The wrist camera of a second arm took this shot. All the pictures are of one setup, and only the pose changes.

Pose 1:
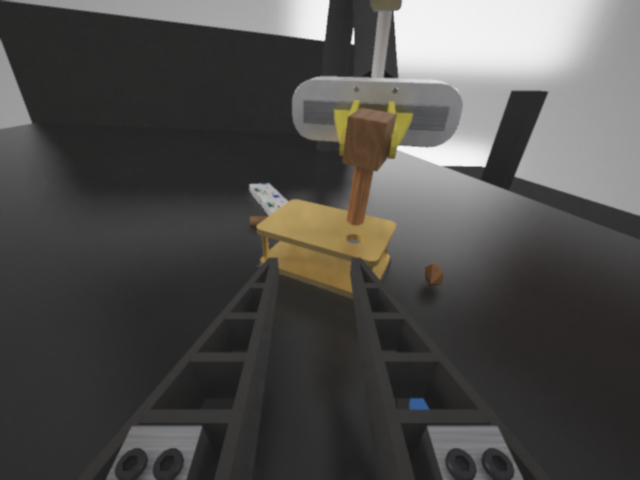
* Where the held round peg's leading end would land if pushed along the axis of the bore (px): (353, 235)

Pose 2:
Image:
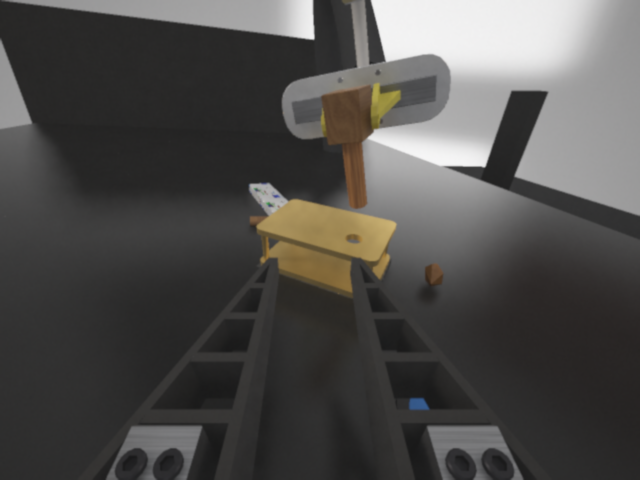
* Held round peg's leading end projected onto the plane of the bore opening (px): (355, 234)

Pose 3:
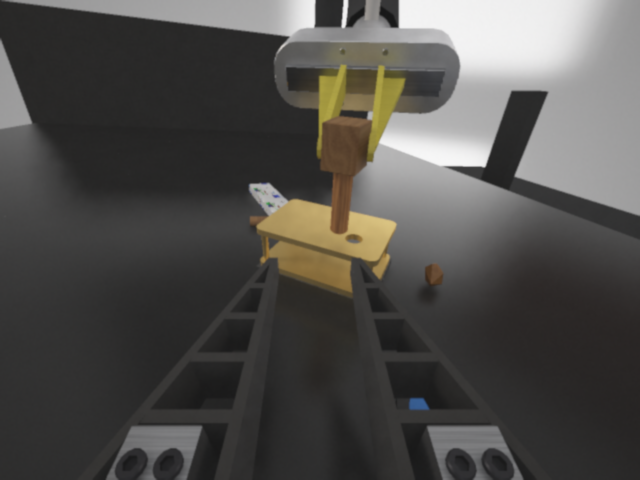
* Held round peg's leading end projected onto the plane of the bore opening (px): (338, 240)

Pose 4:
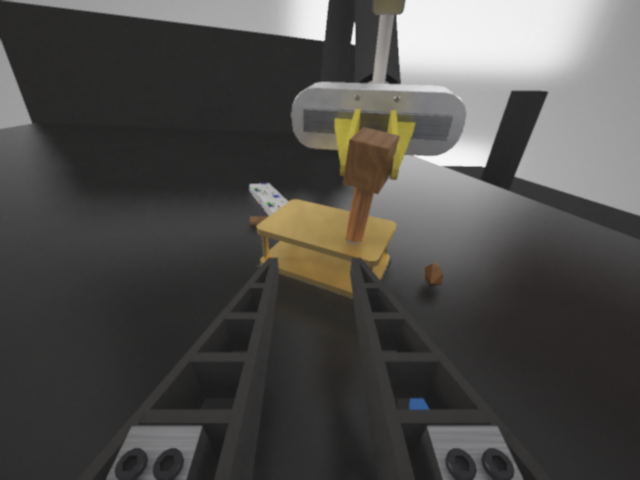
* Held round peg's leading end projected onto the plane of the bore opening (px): (353, 241)

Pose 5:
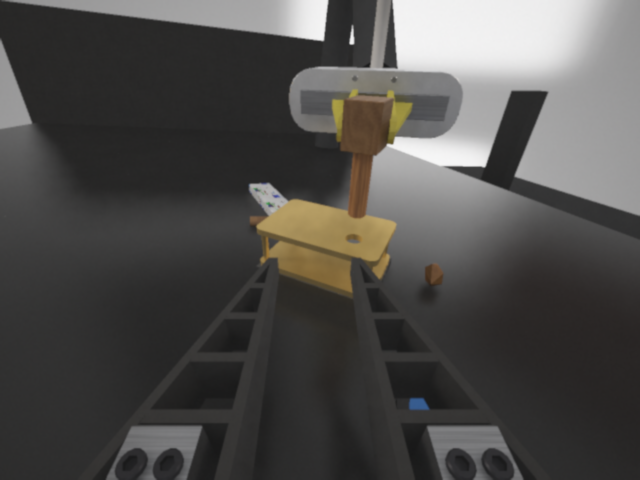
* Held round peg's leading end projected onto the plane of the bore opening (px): (353, 238)

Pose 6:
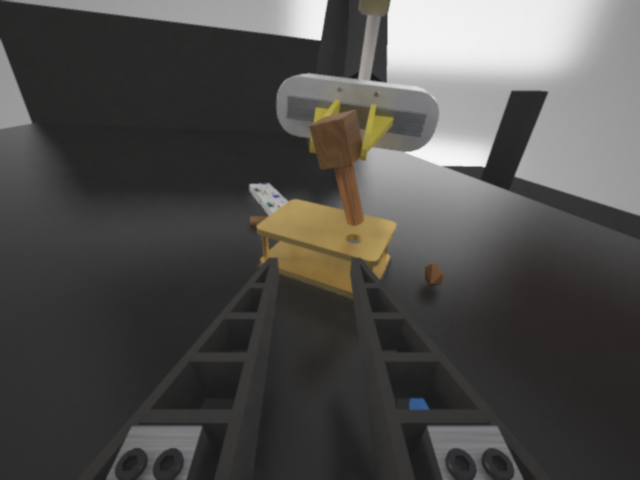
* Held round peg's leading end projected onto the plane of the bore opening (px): (354, 235)

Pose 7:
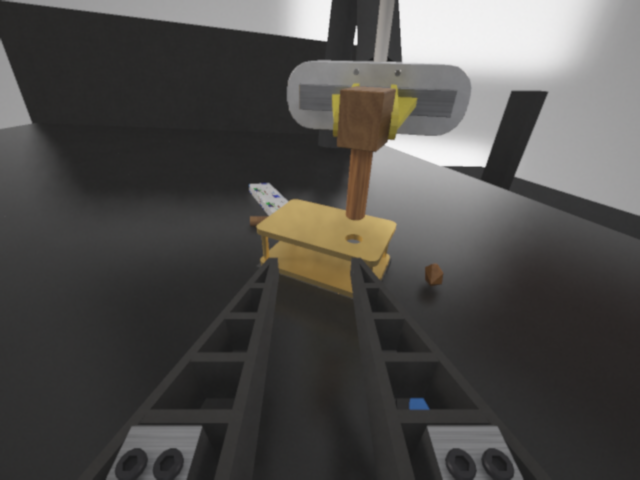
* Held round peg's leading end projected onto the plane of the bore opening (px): (351, 248)

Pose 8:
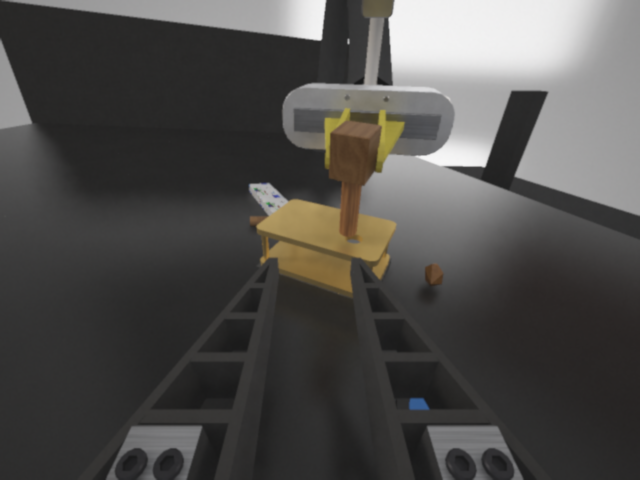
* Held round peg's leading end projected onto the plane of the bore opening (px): (347, 240)
